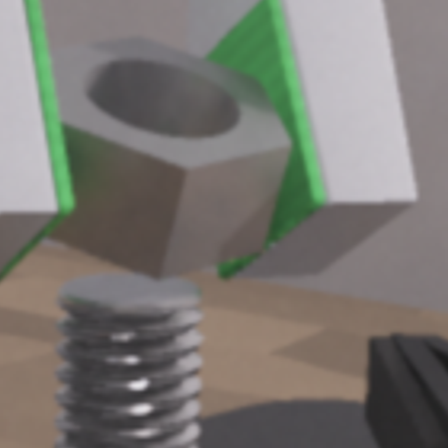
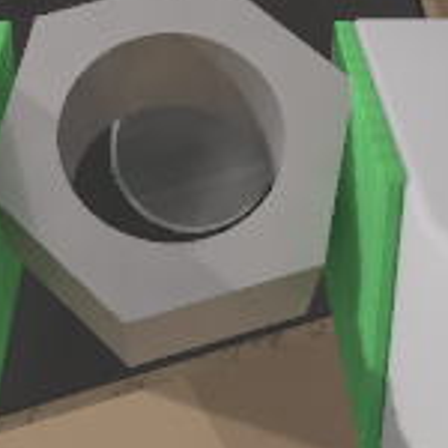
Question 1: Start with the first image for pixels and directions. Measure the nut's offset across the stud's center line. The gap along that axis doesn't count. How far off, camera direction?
3.7 mm too far from the camera.
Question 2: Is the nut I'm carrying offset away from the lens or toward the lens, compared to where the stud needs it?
It's offset away from the lens.
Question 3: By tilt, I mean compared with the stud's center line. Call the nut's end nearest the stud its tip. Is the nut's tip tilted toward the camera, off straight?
No.
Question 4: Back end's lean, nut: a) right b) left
a
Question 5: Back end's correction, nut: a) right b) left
b
